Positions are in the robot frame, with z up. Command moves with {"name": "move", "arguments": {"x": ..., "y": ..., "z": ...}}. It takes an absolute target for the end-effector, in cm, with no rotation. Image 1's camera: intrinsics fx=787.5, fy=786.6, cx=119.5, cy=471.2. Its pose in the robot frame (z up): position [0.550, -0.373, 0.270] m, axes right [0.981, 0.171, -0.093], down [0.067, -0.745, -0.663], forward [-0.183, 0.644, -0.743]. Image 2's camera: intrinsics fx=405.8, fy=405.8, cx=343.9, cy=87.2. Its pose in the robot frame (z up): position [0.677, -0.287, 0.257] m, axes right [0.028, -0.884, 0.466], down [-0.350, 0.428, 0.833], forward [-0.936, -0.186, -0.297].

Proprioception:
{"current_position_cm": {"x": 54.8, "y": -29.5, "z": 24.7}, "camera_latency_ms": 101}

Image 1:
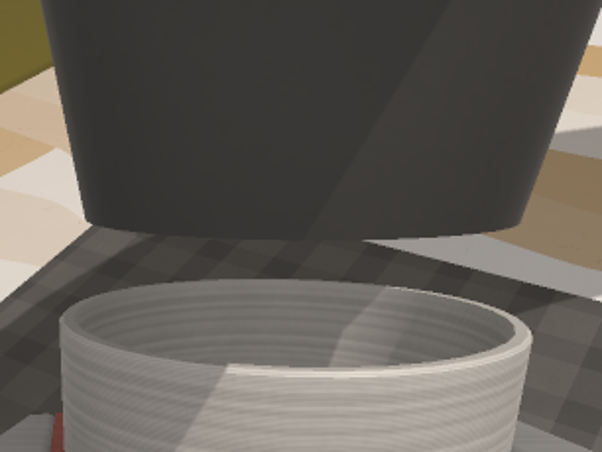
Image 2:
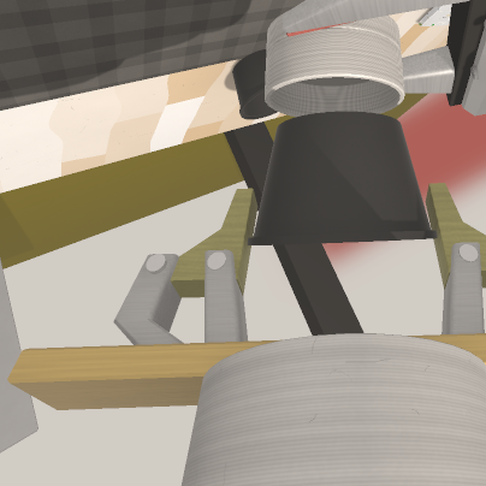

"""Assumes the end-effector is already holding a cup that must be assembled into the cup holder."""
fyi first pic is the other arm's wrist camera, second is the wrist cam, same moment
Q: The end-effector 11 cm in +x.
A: {"name": "move", "arguments": {"x": 65.8, "y": -29.5, "z": 24.7}}
